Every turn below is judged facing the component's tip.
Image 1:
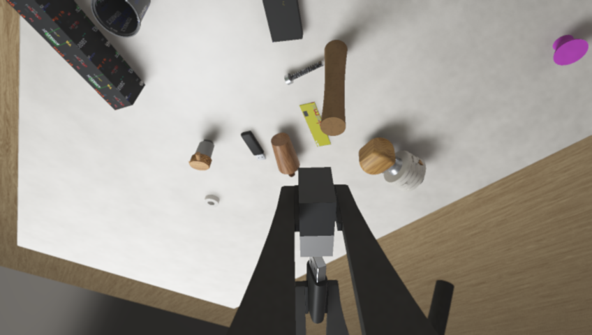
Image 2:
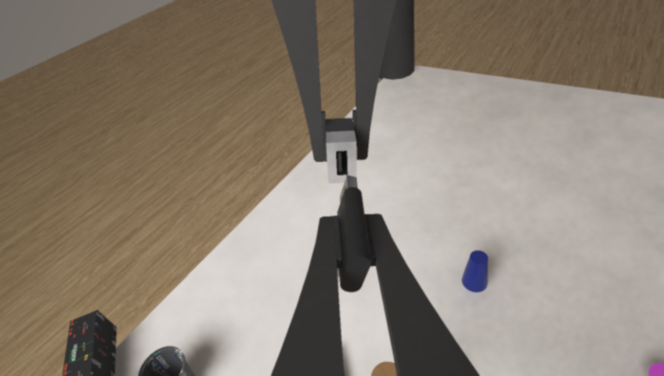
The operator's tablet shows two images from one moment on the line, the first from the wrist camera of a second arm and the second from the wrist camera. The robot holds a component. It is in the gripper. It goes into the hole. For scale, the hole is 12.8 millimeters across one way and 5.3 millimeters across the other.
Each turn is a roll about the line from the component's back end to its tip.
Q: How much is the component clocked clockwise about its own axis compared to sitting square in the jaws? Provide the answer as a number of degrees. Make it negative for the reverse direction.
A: -17
